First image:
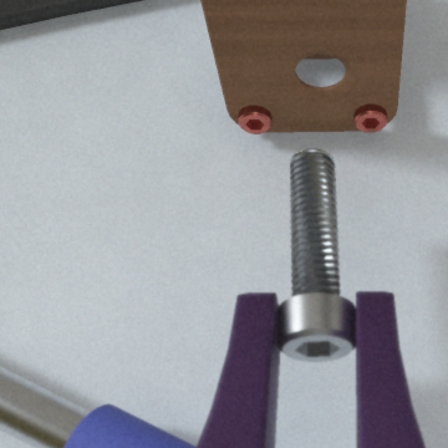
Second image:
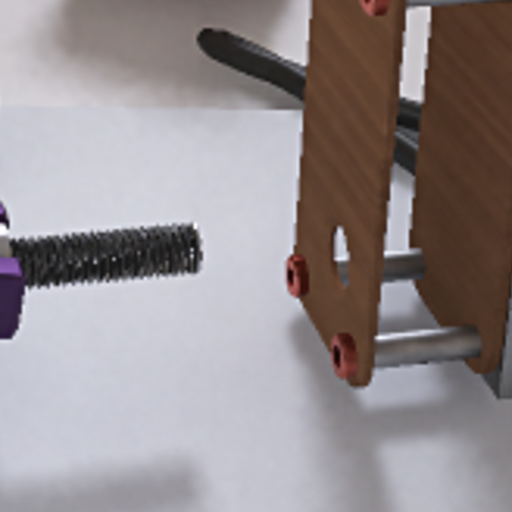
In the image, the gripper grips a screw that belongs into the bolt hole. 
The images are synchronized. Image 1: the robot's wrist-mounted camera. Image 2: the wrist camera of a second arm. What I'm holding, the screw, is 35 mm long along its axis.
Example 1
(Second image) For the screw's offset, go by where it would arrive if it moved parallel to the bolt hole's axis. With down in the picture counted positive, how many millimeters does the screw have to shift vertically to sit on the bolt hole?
3 mm
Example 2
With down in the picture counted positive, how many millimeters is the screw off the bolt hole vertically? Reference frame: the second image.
-3 mm
